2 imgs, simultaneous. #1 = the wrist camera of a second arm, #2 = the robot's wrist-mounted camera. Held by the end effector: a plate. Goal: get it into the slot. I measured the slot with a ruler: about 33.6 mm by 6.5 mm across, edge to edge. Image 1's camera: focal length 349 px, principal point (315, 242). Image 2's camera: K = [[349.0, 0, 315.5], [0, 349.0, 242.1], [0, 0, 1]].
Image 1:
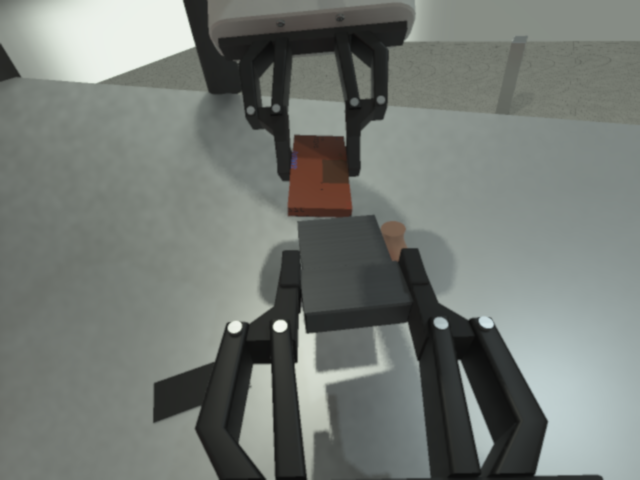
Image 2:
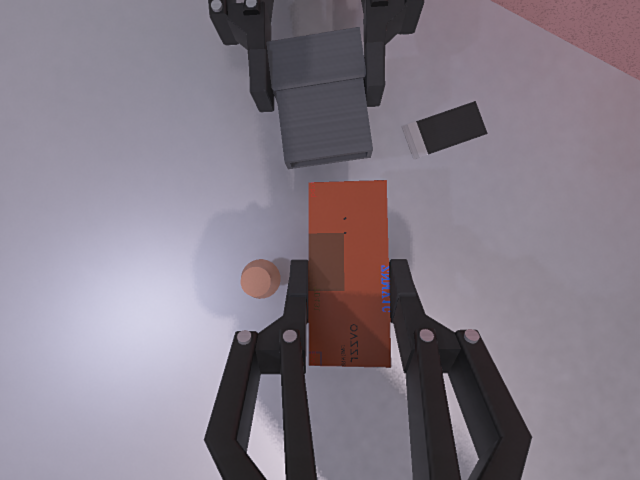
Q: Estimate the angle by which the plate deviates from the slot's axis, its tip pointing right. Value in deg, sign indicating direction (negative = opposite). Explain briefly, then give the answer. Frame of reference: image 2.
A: Tip at (347, 182)
50 mm back along its center line: (348, 299)
If it were straight, that would be at (362, 298)
The difference has a component of 14.0 px left
At about 2.39 px/mm, that's 14.0 / 2.39 = 5.9 mm
Its tail end leans asin(5.9 / 50) = 7° that way, so its tip points right
So: 7
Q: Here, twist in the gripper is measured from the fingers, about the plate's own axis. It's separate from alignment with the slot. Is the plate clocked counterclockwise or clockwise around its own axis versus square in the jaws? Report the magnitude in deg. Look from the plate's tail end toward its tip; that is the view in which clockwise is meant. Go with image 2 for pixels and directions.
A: 6° counterclockwise
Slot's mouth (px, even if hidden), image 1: (335, 226)
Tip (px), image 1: (319, 213)
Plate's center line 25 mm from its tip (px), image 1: (319, 184)
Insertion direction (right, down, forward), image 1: [0.12, 0.69, -0.72]
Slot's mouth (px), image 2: (328, 159)
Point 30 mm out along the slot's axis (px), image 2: (337, 227)
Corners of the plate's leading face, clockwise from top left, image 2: (308, 182), (386, 179), (385, 183), (310, 186)
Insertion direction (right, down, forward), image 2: [-0.12, -0.99, 0.09]
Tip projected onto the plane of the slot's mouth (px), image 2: (343, 157)
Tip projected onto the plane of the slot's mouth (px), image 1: (322, 227)
